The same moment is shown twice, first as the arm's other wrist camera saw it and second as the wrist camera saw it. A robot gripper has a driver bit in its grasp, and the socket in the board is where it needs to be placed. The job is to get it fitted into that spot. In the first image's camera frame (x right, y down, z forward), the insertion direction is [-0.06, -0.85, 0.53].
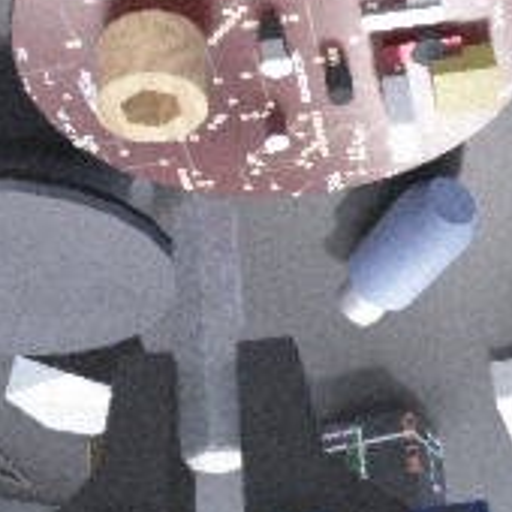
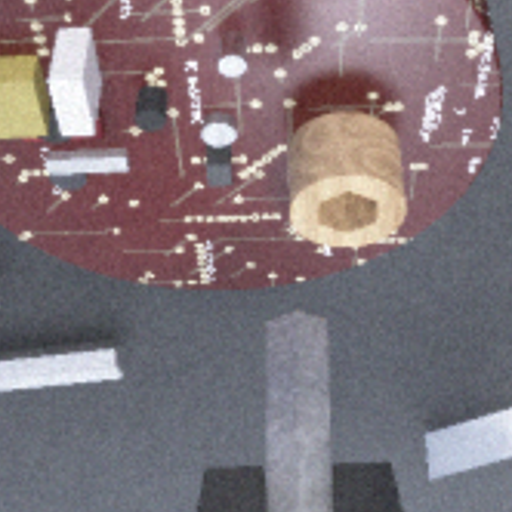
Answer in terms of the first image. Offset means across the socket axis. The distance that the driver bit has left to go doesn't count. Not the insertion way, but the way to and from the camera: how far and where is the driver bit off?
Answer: 1.8 mm too close to the camera

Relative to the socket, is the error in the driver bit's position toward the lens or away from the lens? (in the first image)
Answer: Toward the lens
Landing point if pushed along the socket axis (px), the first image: x=202, y=100

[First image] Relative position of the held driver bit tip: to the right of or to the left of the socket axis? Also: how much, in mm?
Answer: Right, 6.6 mm

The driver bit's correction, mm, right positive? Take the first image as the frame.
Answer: -6.6 mm
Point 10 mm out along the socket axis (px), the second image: x=352, y=277
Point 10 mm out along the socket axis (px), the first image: x=150, y=171
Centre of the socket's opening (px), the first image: x=151, y=108

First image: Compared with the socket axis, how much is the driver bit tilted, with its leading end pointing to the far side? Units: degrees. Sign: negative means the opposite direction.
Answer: 0
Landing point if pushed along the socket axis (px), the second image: x=294, y=214
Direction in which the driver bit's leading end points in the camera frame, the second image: [-0.04, -0.85, 0.53]
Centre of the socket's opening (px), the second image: x=348, y=212
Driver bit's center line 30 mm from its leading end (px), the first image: x=216, y=444
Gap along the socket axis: 16.8 mm
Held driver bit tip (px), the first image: x=204, y=209
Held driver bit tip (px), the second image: x=297, y=326

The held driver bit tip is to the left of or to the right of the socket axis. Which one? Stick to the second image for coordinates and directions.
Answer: Left

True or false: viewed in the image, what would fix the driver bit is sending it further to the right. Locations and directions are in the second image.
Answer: True
